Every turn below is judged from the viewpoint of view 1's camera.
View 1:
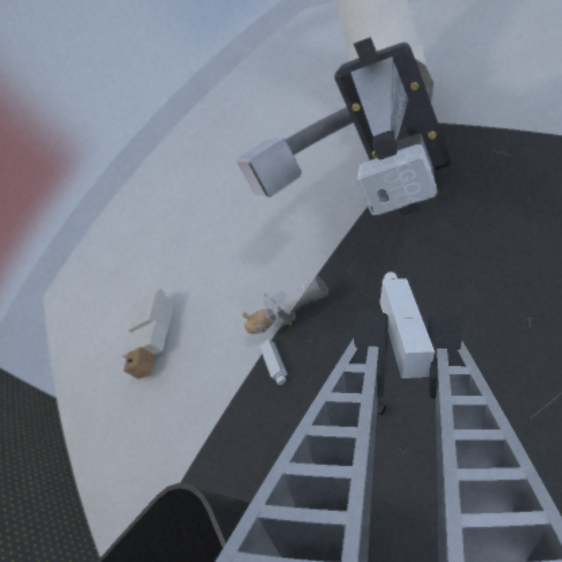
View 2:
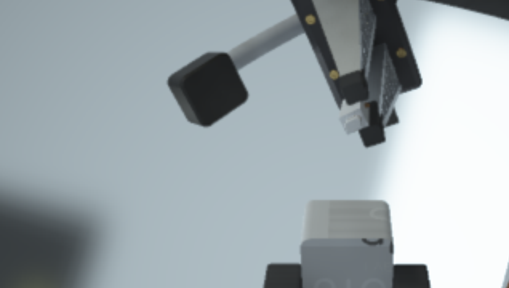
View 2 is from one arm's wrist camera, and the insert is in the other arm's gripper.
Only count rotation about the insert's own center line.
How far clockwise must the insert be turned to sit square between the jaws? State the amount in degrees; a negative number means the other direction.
-7

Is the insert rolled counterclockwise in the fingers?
No
